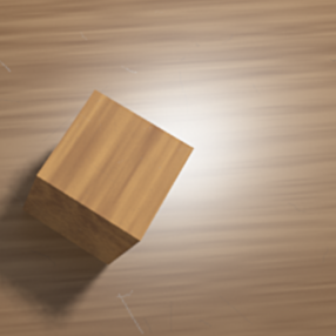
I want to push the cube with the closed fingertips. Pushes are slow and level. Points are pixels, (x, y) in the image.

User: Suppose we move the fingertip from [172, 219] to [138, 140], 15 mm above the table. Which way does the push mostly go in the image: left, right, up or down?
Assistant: up

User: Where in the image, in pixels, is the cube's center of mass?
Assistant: [102, 181]

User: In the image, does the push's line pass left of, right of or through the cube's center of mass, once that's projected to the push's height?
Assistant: Right of it

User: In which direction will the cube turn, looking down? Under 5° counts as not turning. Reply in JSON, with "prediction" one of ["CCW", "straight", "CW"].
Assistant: {"prediction": "CCW"}
